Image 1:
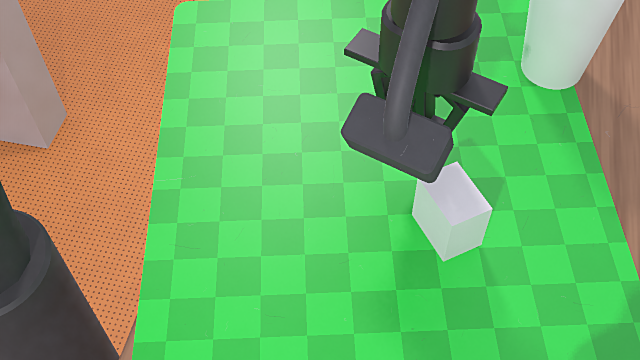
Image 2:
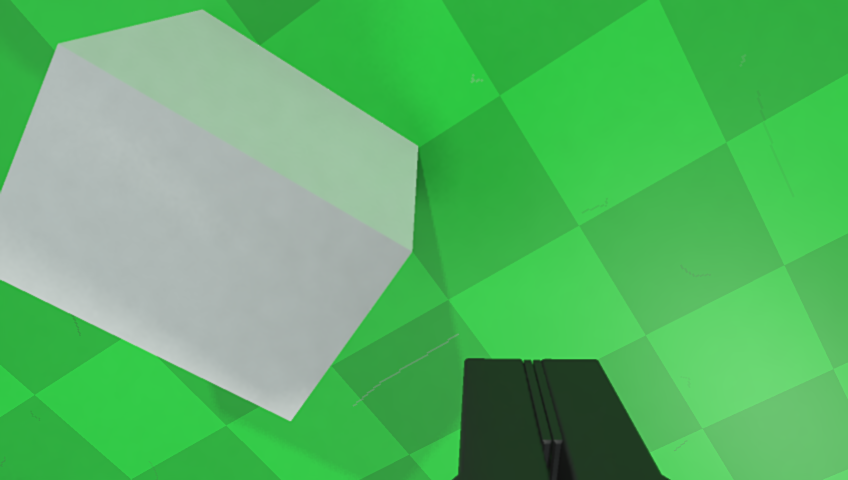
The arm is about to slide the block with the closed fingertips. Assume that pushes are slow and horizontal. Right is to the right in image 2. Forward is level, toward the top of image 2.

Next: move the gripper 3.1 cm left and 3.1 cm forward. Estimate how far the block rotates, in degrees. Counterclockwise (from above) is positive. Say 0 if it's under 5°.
22
